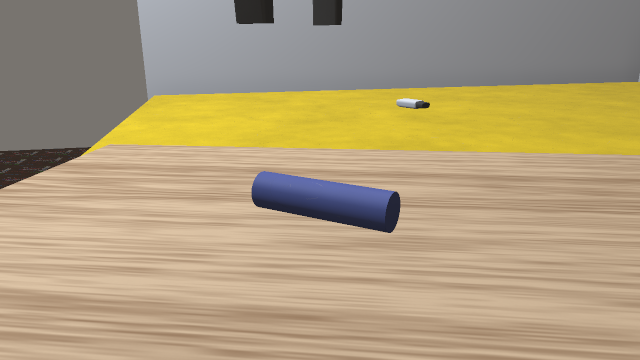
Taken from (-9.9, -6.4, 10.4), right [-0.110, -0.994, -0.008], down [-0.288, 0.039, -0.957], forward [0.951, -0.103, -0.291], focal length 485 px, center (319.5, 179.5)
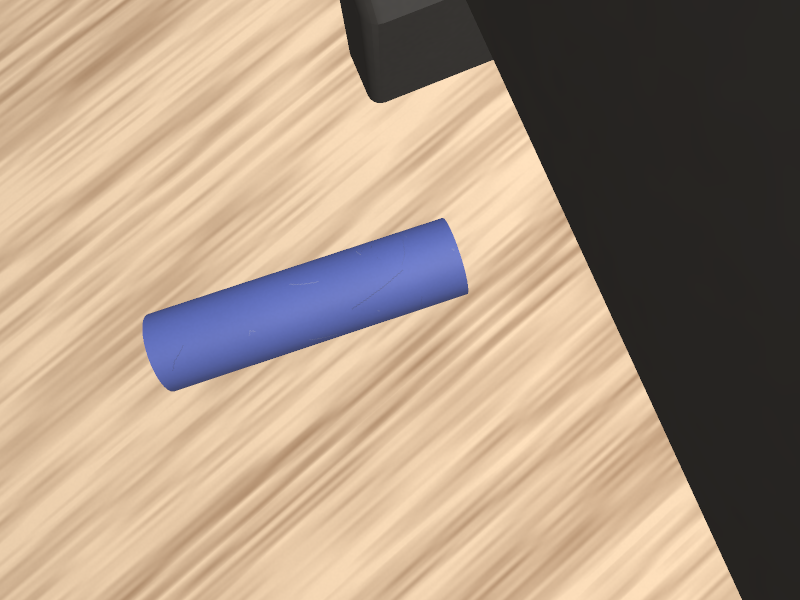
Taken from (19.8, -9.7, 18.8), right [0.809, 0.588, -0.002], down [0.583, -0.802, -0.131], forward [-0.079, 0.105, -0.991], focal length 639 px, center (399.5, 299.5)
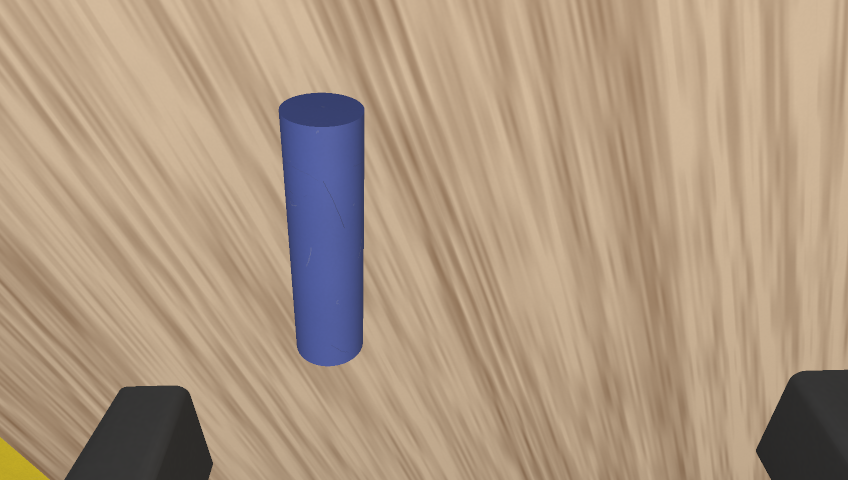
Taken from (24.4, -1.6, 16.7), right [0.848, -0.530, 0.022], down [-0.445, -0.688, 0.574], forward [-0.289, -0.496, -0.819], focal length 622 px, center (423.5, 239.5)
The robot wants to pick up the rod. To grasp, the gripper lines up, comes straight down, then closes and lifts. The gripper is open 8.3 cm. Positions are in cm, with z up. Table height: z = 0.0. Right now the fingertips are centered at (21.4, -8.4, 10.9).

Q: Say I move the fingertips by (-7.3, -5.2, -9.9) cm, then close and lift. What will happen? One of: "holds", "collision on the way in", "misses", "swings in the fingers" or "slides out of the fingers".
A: holds

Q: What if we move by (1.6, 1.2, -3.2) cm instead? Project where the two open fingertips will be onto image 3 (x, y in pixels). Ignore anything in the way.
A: (269, 203) and (755, 193)

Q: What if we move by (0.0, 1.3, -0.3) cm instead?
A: (142, 364) and (739, 351)
